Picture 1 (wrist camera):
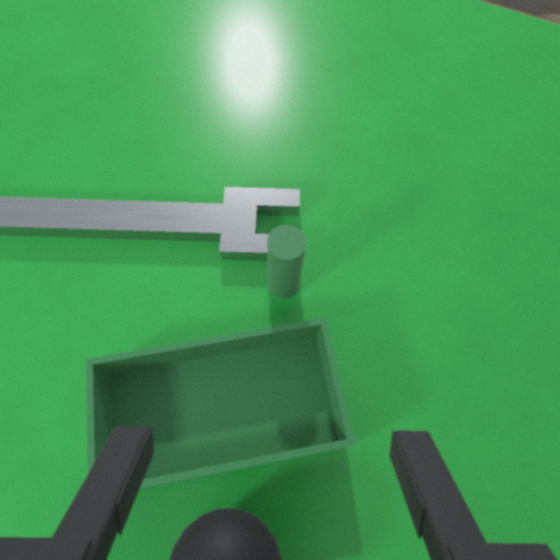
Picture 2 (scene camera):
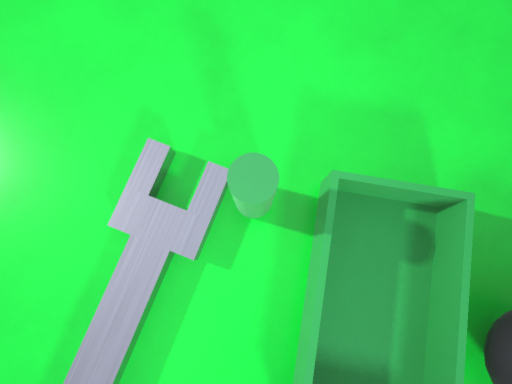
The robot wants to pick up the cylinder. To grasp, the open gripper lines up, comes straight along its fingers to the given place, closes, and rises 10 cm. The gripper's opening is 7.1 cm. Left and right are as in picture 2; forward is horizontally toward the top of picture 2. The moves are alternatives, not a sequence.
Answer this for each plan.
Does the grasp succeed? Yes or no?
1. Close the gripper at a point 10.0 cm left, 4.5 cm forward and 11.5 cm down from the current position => Yes
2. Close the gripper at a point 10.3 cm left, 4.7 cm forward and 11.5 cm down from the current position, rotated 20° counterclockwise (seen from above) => Yes
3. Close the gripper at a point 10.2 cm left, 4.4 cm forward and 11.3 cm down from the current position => Yes
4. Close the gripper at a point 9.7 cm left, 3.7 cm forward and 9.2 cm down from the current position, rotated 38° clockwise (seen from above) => No
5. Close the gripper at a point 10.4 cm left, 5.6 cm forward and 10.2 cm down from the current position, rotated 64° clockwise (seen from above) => Yes
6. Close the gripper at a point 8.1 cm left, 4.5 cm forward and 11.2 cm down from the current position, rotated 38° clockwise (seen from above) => No
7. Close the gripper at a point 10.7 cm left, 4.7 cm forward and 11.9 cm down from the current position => Yes
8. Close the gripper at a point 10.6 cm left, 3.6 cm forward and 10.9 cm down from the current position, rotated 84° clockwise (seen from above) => No
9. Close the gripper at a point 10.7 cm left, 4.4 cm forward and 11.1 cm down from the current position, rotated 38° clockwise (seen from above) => Yes
